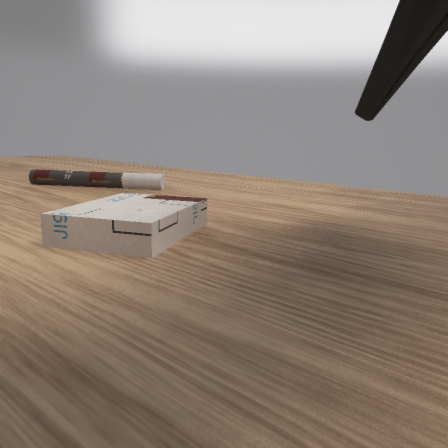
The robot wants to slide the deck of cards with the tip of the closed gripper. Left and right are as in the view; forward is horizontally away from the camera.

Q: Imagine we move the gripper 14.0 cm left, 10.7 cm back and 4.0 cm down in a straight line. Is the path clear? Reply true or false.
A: true
